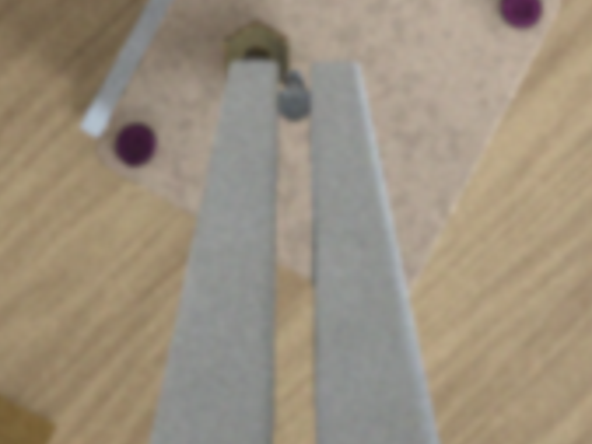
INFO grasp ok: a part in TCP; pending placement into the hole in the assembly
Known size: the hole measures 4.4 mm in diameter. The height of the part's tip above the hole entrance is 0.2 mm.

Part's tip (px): (293, 79)
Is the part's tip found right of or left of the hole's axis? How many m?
Right, 0.0056 m
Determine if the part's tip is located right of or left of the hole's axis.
Right
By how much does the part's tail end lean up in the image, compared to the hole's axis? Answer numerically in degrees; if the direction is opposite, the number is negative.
0
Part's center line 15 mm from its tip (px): (294, 101)
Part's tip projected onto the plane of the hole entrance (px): (293, 78)
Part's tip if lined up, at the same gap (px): (256, 62)
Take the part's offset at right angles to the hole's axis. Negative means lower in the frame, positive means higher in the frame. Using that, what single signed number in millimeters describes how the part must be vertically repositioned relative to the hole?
+2.4 mm
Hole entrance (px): (256, 62)
